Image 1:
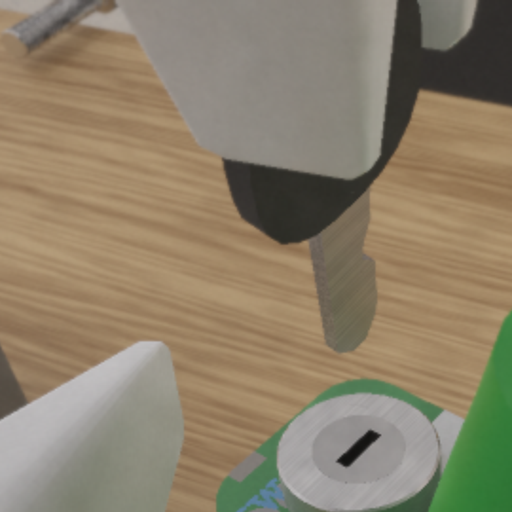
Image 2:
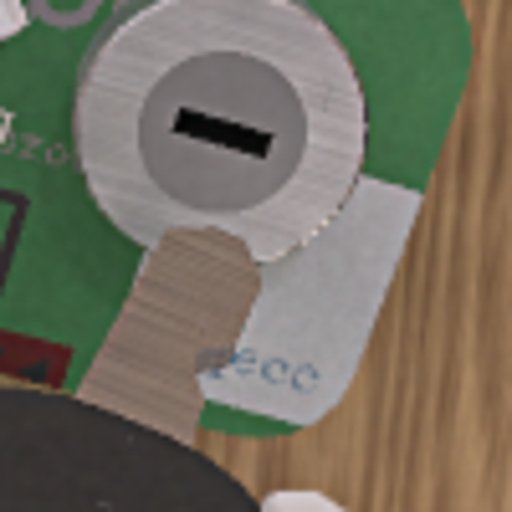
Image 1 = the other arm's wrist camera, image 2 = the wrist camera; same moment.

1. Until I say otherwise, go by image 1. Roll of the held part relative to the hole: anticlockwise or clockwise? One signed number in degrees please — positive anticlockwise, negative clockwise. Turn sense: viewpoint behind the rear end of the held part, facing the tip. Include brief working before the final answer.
Across its tip, its midline runs from (348, 346) to (360, 333)
Matched to the hole, that would run from (348, 346) to (359, 333)
So it's rolled about 2° clockwise
Answer: -2

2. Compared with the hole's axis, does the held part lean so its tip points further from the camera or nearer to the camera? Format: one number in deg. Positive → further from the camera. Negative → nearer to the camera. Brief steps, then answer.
If it were straight, the held part would be seen about 50° from end-on
It's seen about 31° from end-on
Its rear end leans 50 - 31 = 19° nearer to the camera, so its tip points further from the camera
Answer: 19

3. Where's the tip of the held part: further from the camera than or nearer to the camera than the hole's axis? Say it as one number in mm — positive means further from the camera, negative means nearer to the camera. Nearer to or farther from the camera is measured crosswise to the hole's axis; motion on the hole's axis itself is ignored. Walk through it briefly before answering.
Image 1: tip at (354, 340), hole at (358, 448)
Image 2: tip at (222, 244), hole at (222, 132)
Let g be the gap along the axis, d the offset away from image 1's camera, and s the offset to the right in image 1
s ≈ 0.9 mm
In image 1 it looks 13.7 mm out along the axis: 0.69 g + 0.73 d = 13.7
In image 2 it looks -2.7 mm across the axis (right is positive): 1.0 d + 0.09 s = -2.7
Solving: g = 22.8 mm, d = -2.8 mm
Answer: -2.8
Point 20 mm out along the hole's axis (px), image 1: (347, 344)
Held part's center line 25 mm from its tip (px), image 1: (340, 212)
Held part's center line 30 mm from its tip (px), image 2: (114, 464)
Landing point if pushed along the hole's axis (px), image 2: (195, 157)
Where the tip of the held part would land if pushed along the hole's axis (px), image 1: (366, 461)

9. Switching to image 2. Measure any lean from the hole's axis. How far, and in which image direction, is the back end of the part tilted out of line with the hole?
19° to the left

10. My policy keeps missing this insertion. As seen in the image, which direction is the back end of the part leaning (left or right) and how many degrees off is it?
Left, 19 degrees

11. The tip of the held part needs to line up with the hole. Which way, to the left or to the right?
Right
